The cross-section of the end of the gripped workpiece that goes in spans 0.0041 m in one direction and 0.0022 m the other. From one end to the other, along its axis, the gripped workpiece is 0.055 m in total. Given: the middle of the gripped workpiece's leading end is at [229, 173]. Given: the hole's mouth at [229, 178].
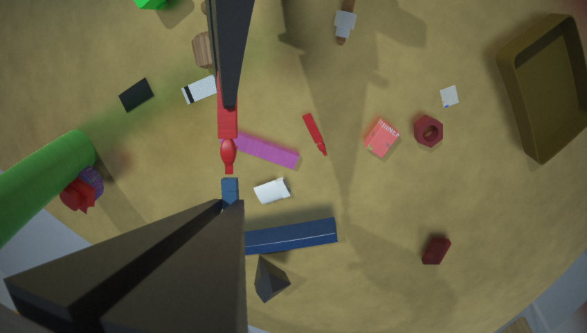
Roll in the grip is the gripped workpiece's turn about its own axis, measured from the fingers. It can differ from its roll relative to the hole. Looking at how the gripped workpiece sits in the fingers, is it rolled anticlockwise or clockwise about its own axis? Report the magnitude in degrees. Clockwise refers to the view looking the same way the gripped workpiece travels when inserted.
Unclear from this view: probably between 34.0 deg clockwise and 27.0 deg anticlockwise. I'd look again from closer, or from another side.
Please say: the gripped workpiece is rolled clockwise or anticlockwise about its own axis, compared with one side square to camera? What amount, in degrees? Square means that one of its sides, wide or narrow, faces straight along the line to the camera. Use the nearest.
Hard to tell from this view: somewhere between 31.0 deg clockwise and 31.0 deg anticlockwise. A closer look or another angle would help.
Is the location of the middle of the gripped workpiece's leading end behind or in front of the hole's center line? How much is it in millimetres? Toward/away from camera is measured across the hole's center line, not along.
Hard to tell from this view: somewhere between 7.0 mm in front and 3.0 mm behind. I'd look again from closer, or from another side.
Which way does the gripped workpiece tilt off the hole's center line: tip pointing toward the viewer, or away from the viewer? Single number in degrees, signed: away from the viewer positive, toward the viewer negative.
+0.1
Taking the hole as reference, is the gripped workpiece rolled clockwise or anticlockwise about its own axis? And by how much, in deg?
Unclear from this view: probably between 37.0 deg clockwise and 25.0 deg anticlockwise. A closer look or another angle would help.
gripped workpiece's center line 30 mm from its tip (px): [227, 118]
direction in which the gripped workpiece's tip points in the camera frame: [0.00, 0.98, 0.18]
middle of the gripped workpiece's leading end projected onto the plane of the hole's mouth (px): [229, 178]
